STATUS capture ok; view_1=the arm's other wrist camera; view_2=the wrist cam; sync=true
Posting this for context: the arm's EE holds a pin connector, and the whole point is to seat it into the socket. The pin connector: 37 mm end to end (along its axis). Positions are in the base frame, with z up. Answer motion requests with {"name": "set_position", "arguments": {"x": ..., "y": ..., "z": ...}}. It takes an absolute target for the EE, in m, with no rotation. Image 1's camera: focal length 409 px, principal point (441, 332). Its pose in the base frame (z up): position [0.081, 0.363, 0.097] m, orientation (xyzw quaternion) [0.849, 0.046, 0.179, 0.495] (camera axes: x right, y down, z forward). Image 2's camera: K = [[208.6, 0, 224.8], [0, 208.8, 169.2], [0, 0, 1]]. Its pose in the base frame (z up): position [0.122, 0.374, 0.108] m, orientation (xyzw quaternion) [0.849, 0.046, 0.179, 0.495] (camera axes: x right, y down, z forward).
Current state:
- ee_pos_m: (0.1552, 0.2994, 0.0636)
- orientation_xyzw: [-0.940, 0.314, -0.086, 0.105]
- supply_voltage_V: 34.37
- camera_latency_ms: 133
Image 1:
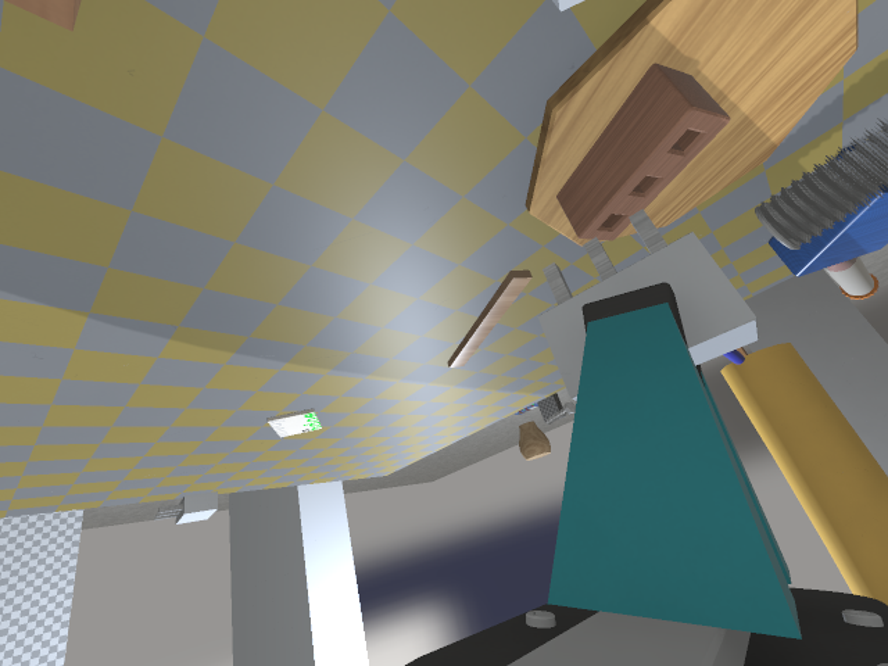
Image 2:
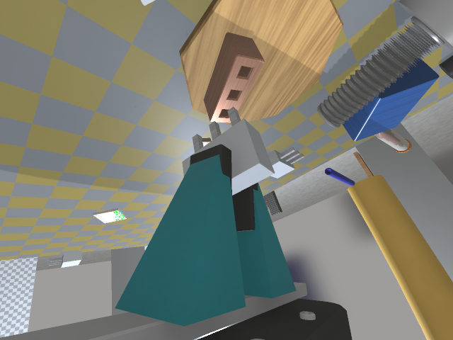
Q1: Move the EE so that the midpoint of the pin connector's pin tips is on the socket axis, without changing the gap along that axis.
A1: {"name": "set_position", "arguments": {"x": 0.1630, "y": 0.3146, "z": 0.0636}}
